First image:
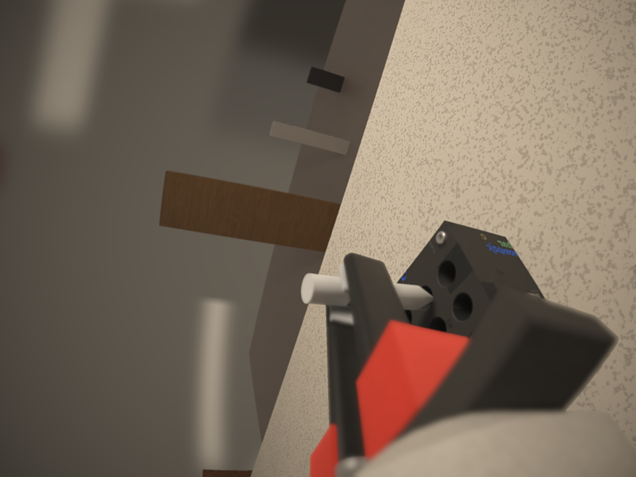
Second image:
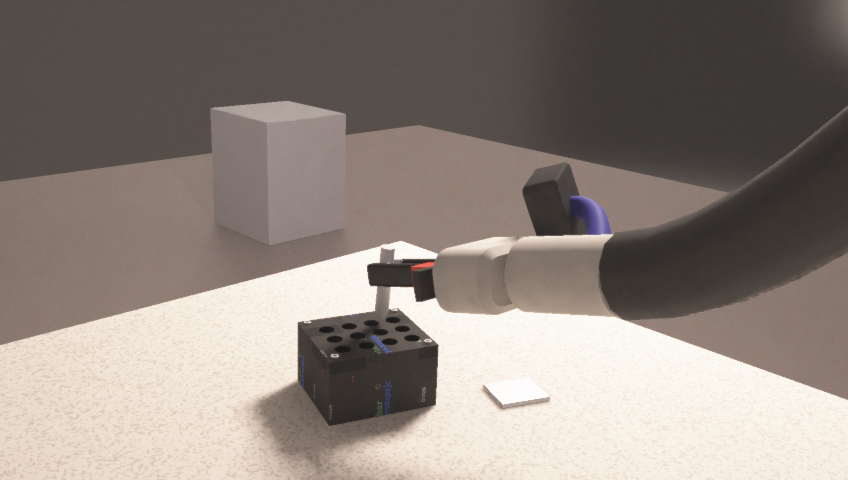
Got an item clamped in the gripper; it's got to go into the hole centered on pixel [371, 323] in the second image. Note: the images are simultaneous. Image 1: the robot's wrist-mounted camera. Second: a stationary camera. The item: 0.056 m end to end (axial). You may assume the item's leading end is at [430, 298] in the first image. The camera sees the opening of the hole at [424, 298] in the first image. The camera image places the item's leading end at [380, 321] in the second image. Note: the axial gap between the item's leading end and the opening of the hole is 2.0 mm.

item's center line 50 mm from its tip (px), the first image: [324, 290]

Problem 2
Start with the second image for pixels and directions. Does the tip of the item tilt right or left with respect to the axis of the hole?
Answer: left

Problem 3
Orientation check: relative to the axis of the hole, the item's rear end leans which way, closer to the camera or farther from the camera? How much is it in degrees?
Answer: closer, 1 deg
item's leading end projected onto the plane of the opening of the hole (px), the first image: [434, 299]

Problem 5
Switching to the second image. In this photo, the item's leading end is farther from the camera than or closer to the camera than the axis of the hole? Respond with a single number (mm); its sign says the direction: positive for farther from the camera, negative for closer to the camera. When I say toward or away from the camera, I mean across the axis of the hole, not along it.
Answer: -2.0

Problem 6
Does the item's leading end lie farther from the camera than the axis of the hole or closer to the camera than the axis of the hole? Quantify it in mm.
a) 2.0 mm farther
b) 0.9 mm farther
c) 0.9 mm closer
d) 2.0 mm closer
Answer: d
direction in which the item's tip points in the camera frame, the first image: [0.90, 0.16, 0.41]
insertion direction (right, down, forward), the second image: [-0.04, 0.95, 0.30]
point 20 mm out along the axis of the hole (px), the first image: [387, 295]
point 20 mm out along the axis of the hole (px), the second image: [371, 296]
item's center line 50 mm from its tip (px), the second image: [387, 255]
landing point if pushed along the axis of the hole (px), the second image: [380, 324]
